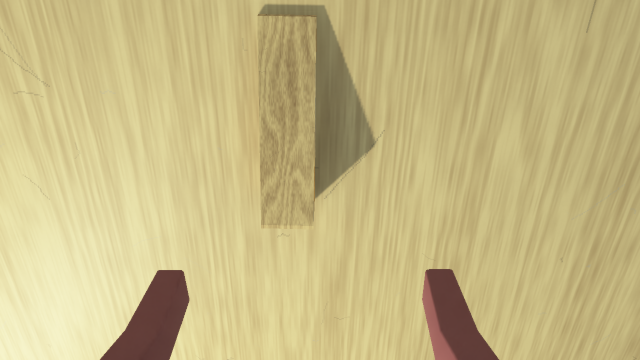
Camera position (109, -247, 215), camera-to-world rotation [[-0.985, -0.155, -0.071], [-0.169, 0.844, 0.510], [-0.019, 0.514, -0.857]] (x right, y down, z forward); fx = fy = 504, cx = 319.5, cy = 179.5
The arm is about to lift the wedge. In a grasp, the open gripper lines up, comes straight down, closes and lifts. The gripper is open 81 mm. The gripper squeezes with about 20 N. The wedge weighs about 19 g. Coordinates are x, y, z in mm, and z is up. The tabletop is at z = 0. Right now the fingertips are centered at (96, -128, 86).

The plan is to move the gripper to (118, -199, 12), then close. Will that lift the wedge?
No.

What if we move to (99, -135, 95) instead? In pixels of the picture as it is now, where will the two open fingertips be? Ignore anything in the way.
(172, 288) and (426, 288)

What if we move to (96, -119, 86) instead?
(186, 304) and (416, 304)

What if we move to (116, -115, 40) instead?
(165, 227) and (352, 226)

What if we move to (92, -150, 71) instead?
(210, 211) and (445, 210)

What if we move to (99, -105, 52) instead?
(196, 270) and (388, 269)

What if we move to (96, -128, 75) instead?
(194, 264) and (418, 263)
